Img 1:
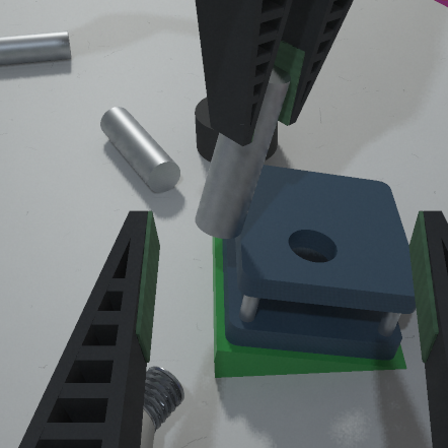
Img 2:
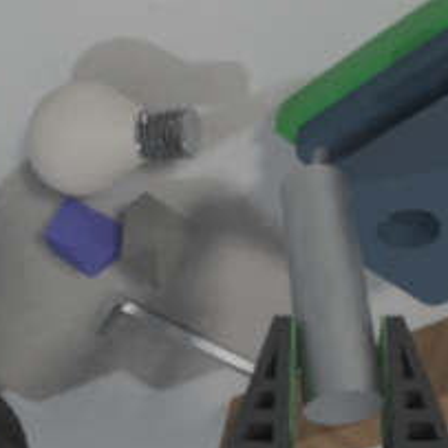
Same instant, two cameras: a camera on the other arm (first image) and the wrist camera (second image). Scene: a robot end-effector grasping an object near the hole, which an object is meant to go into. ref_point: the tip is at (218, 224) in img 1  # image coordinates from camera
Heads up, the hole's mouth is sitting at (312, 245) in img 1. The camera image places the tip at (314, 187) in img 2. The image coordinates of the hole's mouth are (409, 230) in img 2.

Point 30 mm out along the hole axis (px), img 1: (337, 167)
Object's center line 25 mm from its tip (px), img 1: (240, 153)
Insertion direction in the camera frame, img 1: [-0.21, 0.80, 0.57]
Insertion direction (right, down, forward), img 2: [0.00, -0.85, 0.53]
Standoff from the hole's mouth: 4.9 mm
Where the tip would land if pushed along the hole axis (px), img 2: (314, 170)
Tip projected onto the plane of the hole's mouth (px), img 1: (215, 236)
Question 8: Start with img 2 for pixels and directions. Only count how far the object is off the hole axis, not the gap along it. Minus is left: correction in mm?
20.8 mm
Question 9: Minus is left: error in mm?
-20.8 mm
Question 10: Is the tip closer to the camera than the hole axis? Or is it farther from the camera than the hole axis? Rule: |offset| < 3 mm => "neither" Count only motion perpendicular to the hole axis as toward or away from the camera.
Closer
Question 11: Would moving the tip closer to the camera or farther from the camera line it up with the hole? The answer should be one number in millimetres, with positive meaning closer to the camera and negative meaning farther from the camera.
-22.9
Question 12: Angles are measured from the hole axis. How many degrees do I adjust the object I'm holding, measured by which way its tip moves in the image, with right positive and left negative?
6°
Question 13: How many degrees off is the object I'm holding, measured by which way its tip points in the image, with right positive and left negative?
-6°
